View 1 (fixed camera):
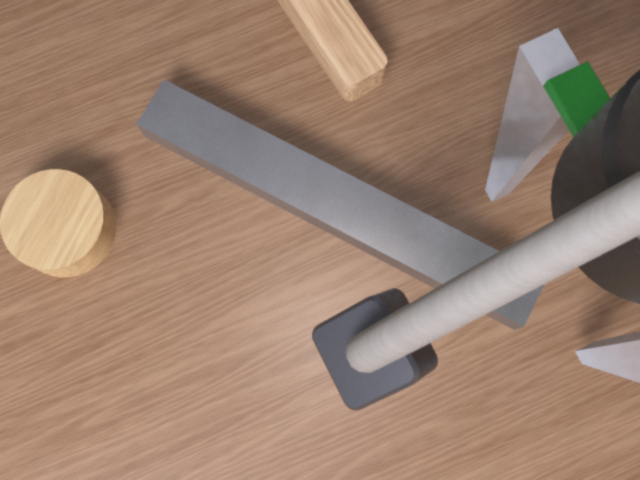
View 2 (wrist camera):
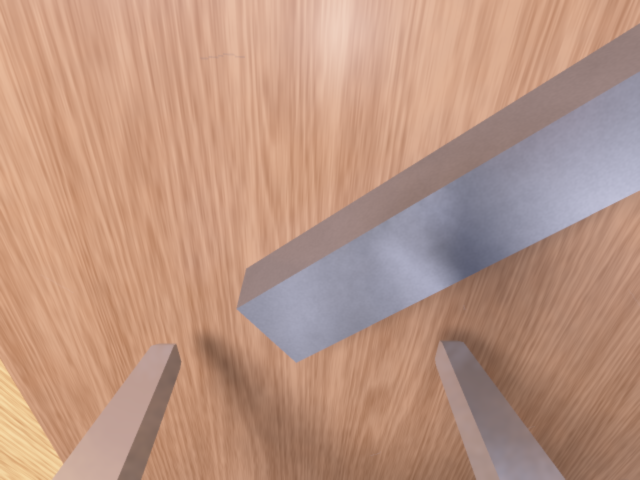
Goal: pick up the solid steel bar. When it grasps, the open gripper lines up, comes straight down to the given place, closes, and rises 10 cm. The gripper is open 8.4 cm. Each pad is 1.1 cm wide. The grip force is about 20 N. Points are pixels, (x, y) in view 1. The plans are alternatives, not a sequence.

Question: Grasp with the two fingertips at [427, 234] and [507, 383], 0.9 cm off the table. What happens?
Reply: A finger hits the solid steel bar on the way in.

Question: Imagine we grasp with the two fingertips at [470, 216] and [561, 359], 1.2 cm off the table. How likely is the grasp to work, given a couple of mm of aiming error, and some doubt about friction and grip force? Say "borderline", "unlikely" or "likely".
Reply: unlikely

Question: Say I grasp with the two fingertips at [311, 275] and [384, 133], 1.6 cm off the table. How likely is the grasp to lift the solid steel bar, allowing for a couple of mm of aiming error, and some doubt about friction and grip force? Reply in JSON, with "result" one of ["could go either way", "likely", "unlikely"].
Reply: {"result": "likely"}

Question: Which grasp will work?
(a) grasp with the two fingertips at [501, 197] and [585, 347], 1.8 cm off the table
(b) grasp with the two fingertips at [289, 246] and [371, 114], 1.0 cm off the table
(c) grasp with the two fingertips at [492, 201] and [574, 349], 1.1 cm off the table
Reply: (b)

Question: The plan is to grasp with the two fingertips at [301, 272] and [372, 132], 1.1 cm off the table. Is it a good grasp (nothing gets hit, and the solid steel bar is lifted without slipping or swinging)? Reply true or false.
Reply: true
